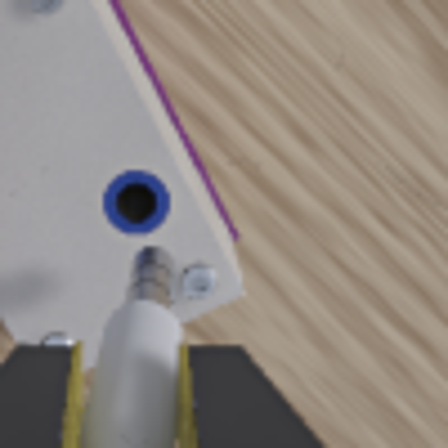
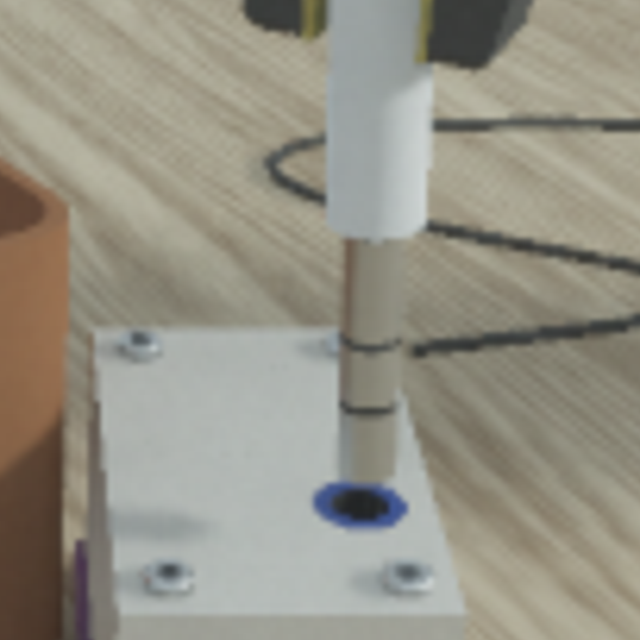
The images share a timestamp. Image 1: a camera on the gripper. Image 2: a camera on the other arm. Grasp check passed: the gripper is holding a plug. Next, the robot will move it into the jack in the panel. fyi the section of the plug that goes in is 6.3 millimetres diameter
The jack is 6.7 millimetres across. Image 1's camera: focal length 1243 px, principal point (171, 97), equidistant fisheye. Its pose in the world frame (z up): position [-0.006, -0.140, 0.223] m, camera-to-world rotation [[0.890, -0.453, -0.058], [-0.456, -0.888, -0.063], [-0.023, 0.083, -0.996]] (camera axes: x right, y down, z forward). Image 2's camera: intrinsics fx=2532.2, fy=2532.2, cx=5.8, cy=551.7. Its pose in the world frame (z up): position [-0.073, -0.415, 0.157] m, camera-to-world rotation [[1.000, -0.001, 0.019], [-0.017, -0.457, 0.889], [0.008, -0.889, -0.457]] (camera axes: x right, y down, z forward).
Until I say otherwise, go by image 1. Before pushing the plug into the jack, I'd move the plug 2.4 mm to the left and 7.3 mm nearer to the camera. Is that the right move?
Not yet. Tilt the plug's tail end 3.5° to the right, pivoting on its leading end. Then make that move, and slide it straight in.

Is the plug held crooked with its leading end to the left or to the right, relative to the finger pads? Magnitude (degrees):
right, 3.5°

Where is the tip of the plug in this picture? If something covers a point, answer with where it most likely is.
(153, 264)

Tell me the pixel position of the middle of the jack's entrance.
(136, 202)

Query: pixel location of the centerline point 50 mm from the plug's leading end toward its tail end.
(132, 403)

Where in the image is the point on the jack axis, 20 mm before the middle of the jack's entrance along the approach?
(136, 241)

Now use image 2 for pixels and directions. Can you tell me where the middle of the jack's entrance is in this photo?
(359, 504)

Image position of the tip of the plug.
(366, 477)

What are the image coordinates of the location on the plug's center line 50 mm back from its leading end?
(381, 27)

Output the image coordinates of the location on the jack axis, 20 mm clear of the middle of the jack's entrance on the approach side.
(376, 346)

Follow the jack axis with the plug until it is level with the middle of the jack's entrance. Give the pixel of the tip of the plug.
(359, 542)

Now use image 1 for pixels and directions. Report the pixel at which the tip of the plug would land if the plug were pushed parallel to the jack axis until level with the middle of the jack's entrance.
(152, 247)

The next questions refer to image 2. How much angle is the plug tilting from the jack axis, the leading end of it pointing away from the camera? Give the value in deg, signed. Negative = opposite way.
-1.0
